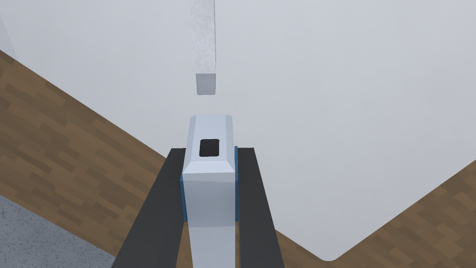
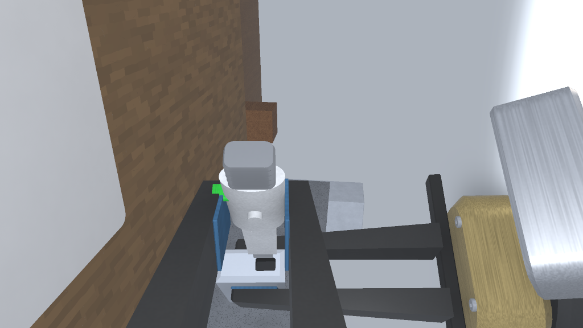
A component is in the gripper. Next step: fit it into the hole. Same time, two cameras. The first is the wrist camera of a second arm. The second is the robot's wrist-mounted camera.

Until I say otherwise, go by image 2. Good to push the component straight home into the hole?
Yes. It's lined up and straight, so slide it straight in.
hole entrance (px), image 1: [209, 147]
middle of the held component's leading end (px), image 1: [206, 88]
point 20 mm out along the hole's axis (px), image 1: [206, 85]
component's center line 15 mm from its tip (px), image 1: [204, 31]
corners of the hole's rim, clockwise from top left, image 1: [200, 139], [219, 138], [219, 156], [198, 156]
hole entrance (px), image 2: [265, 264]
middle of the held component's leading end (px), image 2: [263, 252]
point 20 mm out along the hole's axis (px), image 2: [263, 252]
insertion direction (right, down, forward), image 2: [-0.02, 0.46, 0.89]
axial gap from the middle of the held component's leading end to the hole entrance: 19.1 mm
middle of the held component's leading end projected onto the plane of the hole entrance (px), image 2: [265, 264]
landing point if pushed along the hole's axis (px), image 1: [209, 147]
